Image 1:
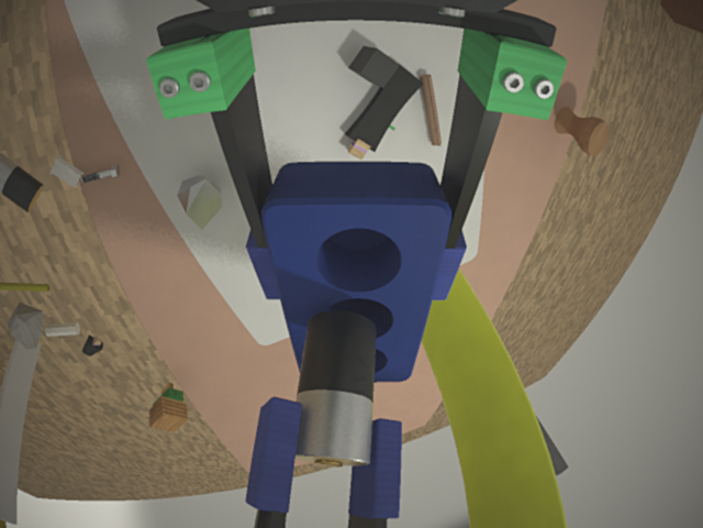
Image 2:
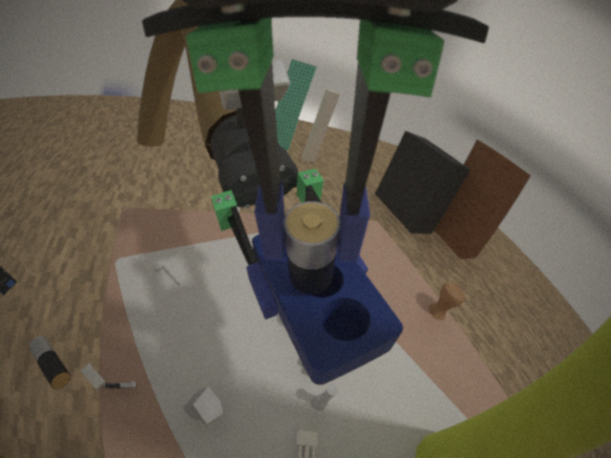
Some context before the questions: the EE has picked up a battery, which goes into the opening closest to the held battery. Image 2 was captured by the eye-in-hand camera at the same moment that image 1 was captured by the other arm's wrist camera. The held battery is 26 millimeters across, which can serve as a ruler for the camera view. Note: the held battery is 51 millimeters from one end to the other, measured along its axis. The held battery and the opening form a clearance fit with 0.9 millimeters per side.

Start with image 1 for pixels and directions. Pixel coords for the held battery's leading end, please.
(342, 327)
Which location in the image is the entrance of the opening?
(358, 321)
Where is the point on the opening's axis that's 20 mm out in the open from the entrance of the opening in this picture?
(358, 365)
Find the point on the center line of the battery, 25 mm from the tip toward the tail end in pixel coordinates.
(335, 390)
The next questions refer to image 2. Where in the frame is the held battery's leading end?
(310, 274)
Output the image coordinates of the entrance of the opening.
(321, 278)
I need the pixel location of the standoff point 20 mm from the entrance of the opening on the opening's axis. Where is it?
(322, 257)
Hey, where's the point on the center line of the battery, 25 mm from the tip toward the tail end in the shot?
(311, 252)
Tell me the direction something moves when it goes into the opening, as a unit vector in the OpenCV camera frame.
[0.00, 0.71, 0.70]
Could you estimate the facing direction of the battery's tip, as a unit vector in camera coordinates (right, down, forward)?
[0.00, 0.60, 0.80]
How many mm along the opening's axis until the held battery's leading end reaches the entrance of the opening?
4.6 mm
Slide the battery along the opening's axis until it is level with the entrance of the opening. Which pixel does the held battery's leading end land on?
(310, 279)
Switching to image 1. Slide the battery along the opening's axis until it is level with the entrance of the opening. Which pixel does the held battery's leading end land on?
(342, 318)
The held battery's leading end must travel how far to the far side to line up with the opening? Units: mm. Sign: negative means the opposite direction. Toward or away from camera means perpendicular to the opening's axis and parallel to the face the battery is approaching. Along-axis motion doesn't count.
2.0
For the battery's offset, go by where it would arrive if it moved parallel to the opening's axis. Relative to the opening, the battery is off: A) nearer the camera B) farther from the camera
A
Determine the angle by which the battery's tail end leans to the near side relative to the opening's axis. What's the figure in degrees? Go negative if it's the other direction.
-7.4
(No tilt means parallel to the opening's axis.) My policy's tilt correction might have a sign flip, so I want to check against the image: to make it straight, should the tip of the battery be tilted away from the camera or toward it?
The tip should be tilted away from the camera.
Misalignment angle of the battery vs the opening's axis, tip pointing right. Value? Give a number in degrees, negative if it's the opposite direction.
3.4
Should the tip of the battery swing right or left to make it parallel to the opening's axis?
left
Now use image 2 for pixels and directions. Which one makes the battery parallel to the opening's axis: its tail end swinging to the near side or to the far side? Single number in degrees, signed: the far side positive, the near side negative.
8.2
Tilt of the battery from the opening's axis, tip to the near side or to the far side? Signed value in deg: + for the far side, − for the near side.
8.2
